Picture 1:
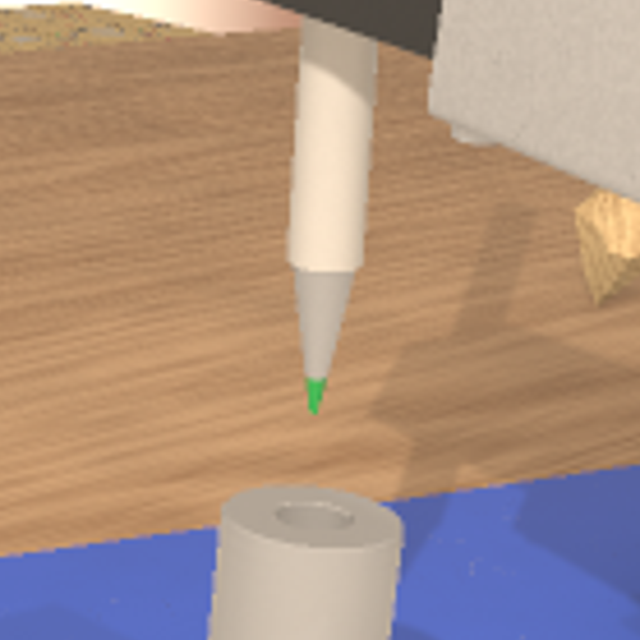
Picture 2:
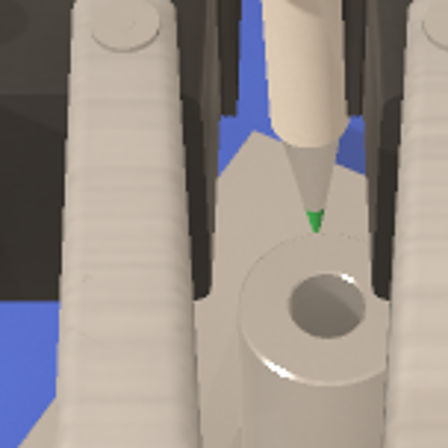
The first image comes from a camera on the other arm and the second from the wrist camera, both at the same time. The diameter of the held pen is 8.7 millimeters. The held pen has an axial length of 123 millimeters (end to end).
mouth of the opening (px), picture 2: (327, 304)
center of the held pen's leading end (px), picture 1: (313, 413)

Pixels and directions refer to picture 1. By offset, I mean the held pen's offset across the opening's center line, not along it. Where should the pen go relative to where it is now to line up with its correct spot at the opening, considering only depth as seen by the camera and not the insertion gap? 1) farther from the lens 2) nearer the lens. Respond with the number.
1
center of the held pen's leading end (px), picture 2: (316, 229)

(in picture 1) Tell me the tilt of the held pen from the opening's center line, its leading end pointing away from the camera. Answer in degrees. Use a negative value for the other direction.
+2

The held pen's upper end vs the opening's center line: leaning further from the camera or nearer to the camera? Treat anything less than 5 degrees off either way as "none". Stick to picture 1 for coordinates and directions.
none
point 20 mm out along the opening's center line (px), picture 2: (329, 192)
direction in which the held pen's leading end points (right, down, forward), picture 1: [-0.04, 0.94, 0.34]
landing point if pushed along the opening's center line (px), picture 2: (315, 301)
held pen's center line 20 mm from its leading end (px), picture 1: (325, 248)

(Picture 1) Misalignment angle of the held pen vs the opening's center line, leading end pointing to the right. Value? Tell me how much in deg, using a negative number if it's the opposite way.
+2

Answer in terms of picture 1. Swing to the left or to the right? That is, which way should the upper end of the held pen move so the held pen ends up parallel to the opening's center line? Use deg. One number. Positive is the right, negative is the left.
+2
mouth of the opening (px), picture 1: (313, 515)
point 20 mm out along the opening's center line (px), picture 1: (331, 355)
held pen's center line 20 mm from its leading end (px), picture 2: (309, 108)
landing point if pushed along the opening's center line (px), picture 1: (302, 516)
